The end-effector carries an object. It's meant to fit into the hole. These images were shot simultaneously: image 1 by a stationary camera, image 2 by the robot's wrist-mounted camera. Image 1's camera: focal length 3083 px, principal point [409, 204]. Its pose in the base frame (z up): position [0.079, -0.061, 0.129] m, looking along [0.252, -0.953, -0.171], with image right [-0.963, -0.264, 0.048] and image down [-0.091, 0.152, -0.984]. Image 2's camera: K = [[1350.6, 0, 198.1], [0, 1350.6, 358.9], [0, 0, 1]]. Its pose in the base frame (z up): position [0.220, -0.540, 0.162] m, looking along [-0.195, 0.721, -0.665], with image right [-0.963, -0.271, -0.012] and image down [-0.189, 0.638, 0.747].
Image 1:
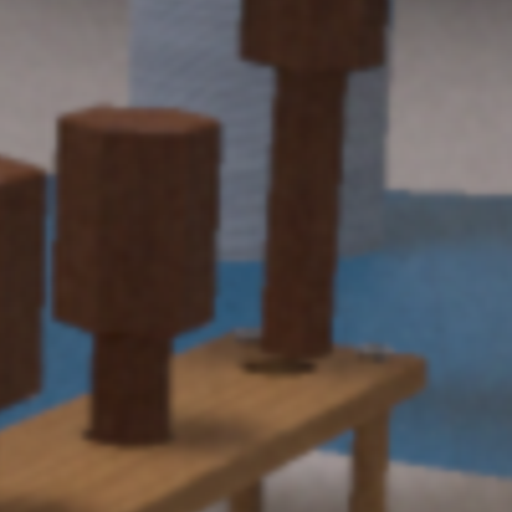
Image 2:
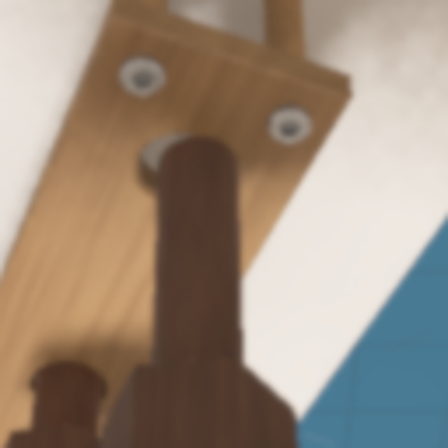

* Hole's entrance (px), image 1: [276, 366]
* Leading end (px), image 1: [295, 351]
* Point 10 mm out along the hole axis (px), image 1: [279, 291]
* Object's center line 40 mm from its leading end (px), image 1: [312, 48]
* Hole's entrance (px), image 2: [178, 170]
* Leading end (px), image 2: [198, 168]
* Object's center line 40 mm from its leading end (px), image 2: [198, 430]
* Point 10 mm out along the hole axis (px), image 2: [176, 227]
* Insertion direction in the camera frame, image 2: [0.01, -0.75, 0.67]
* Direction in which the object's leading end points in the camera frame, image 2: [0.00, -0.73, 0.68]
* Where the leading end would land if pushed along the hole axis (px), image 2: [198, 158]
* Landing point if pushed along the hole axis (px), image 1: [294, 364]

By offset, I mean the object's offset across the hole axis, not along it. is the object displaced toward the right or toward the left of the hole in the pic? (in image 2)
toward the right

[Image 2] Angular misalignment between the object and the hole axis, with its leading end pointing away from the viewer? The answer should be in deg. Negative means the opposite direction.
+1

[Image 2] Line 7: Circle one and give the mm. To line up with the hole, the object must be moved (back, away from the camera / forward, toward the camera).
Back, away from the camera, 1.9 mm
